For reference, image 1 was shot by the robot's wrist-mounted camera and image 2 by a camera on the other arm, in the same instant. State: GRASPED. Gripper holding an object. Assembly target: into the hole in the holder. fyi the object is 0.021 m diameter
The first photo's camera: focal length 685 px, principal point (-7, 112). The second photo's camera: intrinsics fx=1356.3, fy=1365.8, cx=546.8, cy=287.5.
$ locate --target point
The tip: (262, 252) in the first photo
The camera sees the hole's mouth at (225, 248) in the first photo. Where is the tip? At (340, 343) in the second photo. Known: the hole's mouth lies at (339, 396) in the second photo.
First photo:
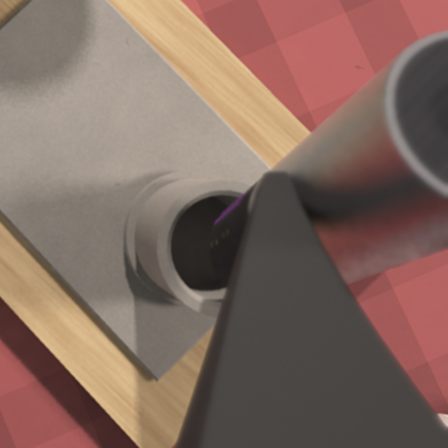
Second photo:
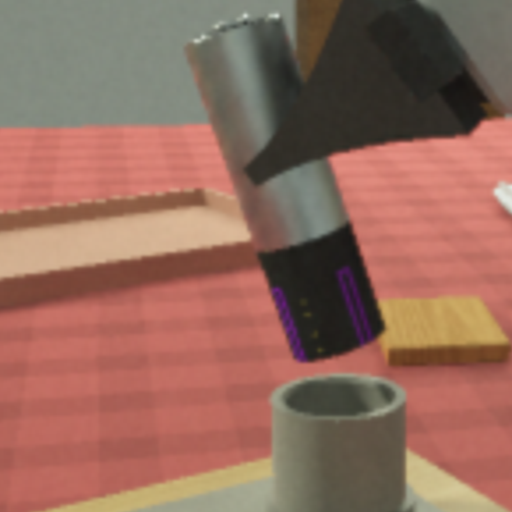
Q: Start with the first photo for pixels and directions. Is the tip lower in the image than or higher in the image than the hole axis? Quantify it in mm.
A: Higher, 1.5 mm

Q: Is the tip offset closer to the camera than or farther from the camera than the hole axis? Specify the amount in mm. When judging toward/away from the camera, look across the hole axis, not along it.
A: Farther, 3.4 mm

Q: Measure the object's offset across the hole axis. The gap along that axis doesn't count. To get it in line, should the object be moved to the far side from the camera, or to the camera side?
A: To the camera side, 3.4 mm.

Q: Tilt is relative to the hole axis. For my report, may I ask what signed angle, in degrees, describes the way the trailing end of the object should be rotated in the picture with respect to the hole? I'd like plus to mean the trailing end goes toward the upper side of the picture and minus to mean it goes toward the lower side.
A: -17°

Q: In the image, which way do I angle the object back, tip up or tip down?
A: Tip up

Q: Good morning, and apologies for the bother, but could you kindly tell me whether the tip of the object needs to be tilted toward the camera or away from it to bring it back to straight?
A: Toward

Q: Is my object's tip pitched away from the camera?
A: Yes.
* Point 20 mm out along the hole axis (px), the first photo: (262, 261)
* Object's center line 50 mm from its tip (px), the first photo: (391, 175)
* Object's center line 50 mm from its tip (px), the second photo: (264, 121)
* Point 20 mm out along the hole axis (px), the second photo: (338, 306)
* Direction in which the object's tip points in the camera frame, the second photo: [0.28, 0.93, 0.25]
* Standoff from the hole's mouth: 10.6 mm
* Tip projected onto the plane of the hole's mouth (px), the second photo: (341, 390)
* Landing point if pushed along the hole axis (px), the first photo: (242, 246)

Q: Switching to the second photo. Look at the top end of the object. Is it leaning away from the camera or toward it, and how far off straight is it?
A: Away from the camera, 3 degrees

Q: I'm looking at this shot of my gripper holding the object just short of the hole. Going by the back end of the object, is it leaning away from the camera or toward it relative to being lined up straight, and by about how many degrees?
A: Away from the camera, 3°
